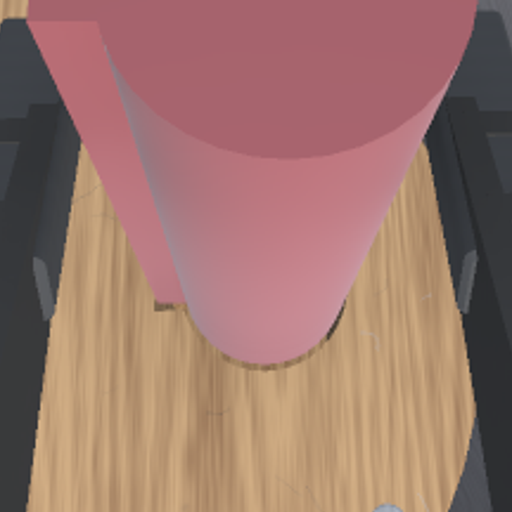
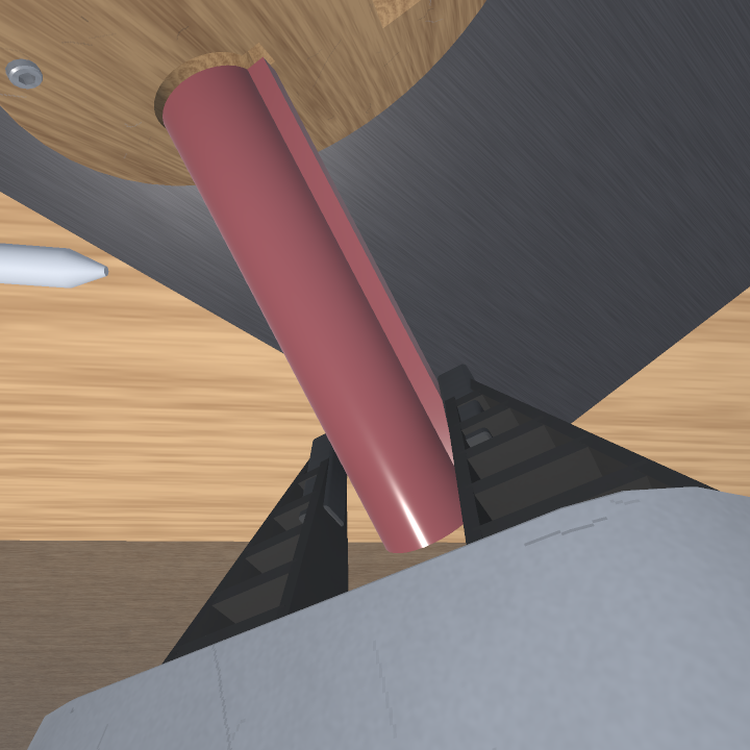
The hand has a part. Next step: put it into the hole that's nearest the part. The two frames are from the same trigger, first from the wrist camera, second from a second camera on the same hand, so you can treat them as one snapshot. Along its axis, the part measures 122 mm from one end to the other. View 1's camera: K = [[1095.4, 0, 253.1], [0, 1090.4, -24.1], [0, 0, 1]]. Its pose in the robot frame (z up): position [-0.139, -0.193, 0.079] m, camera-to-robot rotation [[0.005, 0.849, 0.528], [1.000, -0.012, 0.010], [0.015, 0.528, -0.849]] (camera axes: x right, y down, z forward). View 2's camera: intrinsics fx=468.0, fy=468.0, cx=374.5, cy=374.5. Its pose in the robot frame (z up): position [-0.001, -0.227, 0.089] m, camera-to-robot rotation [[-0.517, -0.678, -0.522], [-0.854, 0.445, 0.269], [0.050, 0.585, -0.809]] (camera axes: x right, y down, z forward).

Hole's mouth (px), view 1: (263, 283)
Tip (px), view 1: (264, 280)
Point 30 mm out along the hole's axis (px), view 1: (266, 247)
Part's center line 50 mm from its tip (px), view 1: (268, 211)
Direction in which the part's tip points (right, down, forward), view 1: [0.00, 0.43, 0.90]
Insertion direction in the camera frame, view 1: [0.00, 0.43, 0.90]
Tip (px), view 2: (214, 107)
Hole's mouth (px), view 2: (209, 97)
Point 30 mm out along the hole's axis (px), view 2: (263, 200)
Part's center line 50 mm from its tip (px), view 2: (303, 277)
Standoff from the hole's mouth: 3 mm
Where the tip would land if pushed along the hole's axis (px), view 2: (209, 97)
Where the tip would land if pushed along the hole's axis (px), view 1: (263, 283)

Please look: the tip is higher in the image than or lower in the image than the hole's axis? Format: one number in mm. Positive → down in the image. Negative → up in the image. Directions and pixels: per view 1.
0
